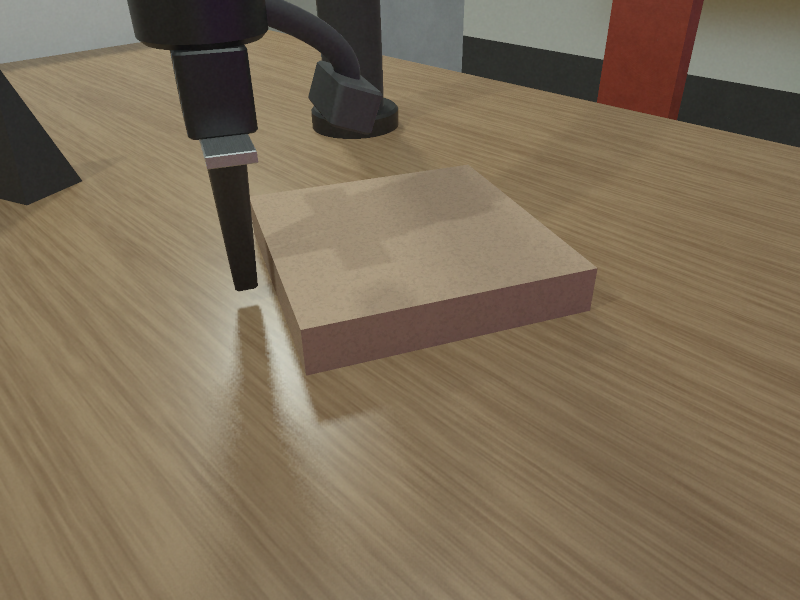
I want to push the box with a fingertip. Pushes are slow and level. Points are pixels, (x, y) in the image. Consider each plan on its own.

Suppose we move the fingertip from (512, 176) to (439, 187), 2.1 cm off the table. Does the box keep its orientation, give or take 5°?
No.

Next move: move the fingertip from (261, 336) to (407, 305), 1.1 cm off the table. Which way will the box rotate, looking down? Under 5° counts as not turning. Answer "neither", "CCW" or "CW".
CCW

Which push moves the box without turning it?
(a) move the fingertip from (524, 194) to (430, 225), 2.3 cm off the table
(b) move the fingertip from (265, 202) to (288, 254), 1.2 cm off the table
(a)

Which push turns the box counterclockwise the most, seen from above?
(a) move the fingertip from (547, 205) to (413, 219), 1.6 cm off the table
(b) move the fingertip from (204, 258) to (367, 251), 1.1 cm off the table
(a)
